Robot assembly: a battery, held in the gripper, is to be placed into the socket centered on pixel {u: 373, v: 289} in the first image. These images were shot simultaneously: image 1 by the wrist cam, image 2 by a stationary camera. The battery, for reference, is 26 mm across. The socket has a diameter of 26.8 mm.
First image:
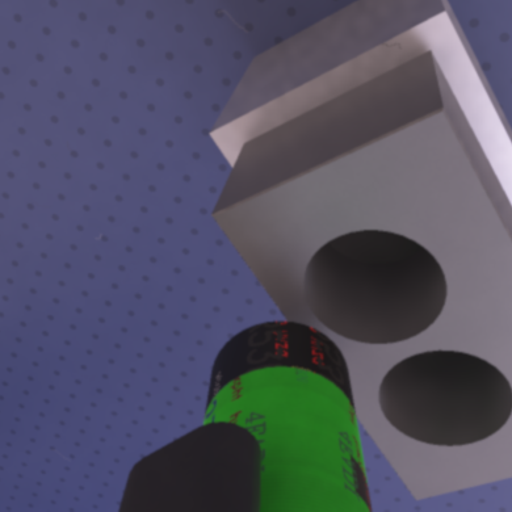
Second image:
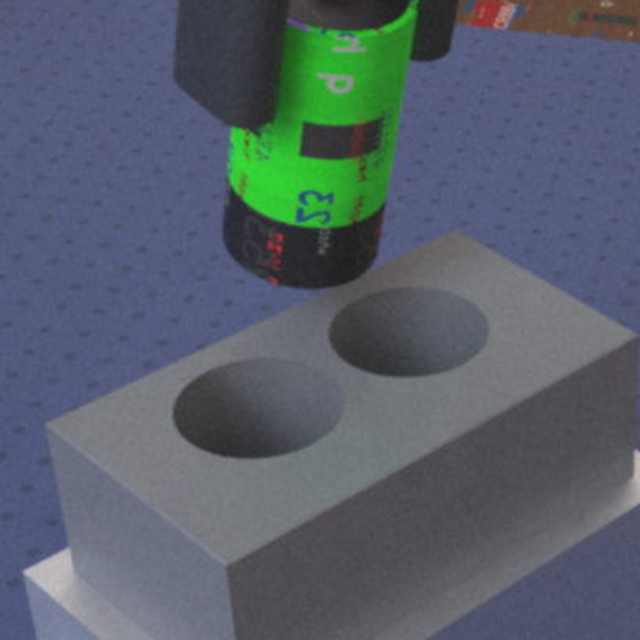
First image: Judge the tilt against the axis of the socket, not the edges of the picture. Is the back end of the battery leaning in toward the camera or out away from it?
toward
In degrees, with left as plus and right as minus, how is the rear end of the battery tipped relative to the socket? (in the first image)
-8°
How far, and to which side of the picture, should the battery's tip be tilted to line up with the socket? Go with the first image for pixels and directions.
8° to the right
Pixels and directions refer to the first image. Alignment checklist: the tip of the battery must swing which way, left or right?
right
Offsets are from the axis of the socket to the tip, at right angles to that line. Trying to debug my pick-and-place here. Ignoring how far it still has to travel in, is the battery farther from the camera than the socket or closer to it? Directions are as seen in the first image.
Farther
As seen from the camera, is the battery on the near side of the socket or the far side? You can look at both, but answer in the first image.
far
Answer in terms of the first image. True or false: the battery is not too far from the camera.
False
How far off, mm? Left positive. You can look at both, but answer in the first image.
15.5 mm
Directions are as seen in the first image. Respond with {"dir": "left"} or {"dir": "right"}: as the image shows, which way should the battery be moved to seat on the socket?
{"dir": "right"}
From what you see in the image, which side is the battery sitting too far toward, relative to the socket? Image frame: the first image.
The left
